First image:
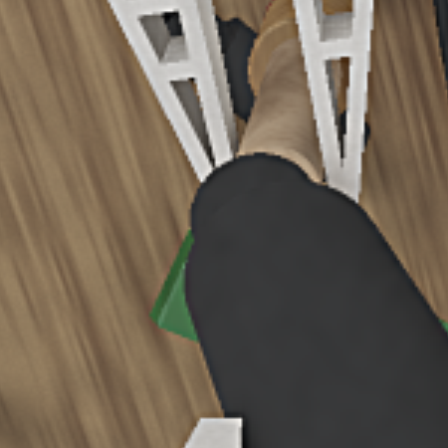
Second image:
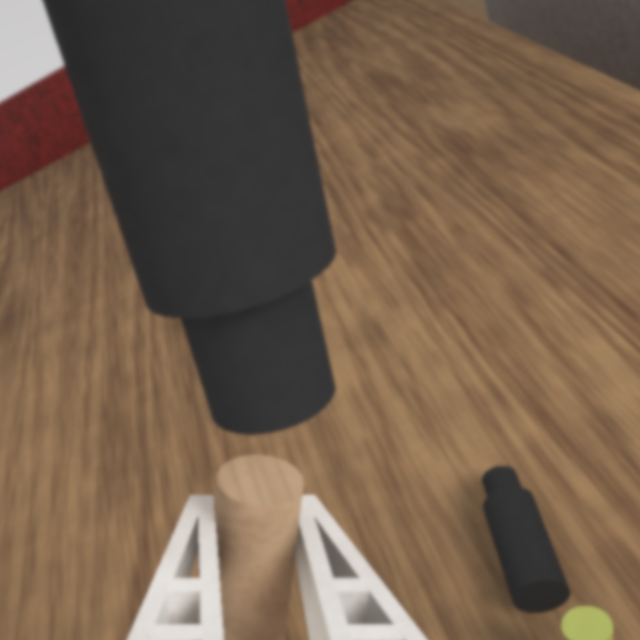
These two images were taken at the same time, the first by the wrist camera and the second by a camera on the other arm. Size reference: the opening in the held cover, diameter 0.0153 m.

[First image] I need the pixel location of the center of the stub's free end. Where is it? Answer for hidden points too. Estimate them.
(274, 189)
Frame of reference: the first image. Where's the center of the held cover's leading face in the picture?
(255, 214)
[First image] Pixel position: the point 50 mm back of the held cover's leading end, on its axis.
(338, 384)
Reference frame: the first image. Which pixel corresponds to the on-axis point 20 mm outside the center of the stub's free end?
(261, 242)
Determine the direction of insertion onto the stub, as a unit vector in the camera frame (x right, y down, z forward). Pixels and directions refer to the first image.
[0.08, -0.47, 0.88]
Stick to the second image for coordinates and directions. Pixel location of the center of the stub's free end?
(260, 479)
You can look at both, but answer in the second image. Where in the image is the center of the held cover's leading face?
(272, 400)
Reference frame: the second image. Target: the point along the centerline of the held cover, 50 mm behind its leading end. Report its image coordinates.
(179, 55)
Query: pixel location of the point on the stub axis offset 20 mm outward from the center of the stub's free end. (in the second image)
(268, 376)
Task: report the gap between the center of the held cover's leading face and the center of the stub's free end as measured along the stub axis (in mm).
18 mm
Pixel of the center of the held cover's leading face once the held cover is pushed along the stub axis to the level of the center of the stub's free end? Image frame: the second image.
(265, 491)
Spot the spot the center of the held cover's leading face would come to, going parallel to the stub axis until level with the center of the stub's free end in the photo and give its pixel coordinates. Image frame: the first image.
(267, 170)
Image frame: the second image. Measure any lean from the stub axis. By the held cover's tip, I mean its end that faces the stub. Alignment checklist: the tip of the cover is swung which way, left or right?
right
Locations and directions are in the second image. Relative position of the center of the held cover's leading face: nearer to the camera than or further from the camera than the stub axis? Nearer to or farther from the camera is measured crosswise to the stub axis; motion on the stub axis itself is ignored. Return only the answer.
nearer
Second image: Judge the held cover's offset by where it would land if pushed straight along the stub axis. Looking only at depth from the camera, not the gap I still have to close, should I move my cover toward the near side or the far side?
Toward the far side.
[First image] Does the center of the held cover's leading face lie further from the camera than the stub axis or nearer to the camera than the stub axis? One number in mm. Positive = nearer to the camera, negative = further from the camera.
+3
